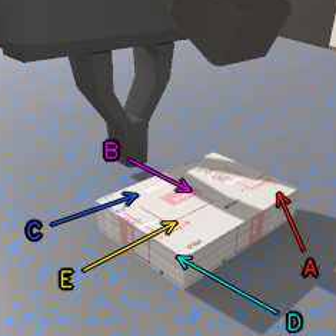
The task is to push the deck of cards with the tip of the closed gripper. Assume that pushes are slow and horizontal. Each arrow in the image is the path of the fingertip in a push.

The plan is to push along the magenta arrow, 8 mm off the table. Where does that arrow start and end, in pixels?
From (129, 159) to (189, 190)

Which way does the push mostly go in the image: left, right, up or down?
right

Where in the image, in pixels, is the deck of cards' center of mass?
(201, 208)

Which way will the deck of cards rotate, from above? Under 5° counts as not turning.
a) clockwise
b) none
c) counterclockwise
a
